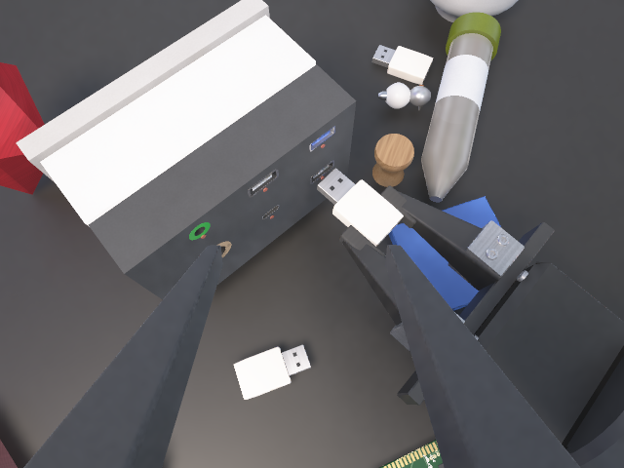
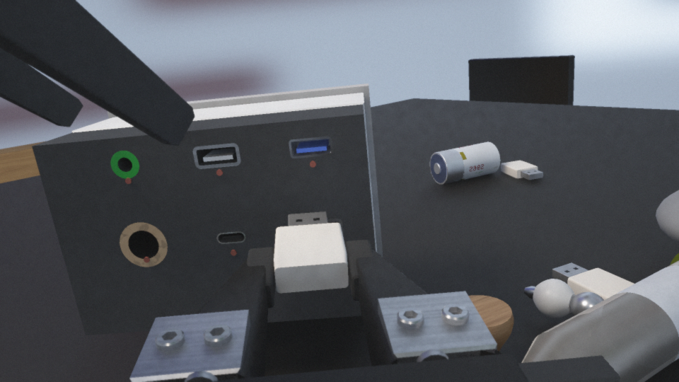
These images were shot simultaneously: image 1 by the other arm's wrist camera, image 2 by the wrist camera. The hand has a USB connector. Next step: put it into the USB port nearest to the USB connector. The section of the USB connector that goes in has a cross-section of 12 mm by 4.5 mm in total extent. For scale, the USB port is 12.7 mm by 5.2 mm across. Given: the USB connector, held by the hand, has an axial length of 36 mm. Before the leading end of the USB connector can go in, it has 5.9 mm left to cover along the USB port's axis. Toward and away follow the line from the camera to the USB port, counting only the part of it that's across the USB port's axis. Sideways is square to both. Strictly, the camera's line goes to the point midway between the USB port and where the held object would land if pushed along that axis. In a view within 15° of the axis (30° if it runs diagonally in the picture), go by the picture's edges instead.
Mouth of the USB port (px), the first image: x=322, y=172
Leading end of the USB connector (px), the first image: x=326, y=178
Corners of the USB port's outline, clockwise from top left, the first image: x=311, y=177, x=332, y=161, x=332, y=166, x=311, y=183
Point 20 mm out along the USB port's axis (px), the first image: x=351, y=202
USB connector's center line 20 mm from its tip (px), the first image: x=360, y=207
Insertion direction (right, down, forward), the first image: [-0.65, -0.71, 0.28]
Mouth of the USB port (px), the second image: x=320, y=230
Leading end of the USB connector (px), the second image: x=307, y=219
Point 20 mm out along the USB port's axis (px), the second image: x=316, y=255
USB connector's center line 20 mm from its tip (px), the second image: x=309, y=248
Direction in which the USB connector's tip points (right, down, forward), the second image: [-0.09, -0.35, 0.93]
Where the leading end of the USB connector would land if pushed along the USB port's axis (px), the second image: x=309, y=212
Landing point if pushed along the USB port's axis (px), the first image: x=317, y=169
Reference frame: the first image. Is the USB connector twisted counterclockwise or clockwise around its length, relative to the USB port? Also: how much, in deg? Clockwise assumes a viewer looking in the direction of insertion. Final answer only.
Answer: 3.3° clockwise
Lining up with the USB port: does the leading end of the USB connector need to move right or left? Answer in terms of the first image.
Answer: Right
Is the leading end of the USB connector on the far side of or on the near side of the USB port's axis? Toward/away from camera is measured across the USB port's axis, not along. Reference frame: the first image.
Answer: Near side
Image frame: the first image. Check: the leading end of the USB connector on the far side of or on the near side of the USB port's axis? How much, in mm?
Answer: 7 mm to the near side
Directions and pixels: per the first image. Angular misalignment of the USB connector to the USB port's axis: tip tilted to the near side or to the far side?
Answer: Near side
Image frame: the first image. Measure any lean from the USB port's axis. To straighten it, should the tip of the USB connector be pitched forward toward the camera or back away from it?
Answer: The tip should be pitched back away from the camera.
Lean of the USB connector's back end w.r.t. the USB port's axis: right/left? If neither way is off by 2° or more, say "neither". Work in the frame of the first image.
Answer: Right
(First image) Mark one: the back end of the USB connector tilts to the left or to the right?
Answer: right
